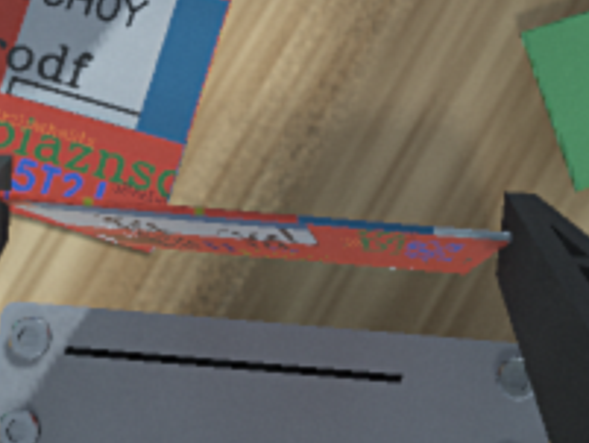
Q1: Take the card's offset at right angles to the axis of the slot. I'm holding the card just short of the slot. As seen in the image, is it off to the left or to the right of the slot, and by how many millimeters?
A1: To the right, 10.3 mm
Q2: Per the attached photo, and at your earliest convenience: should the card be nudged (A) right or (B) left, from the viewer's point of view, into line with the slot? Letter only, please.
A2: B
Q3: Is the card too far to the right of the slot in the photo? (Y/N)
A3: Y
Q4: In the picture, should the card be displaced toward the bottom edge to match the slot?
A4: Yes
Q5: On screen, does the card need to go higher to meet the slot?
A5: No
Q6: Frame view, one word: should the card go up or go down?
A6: down
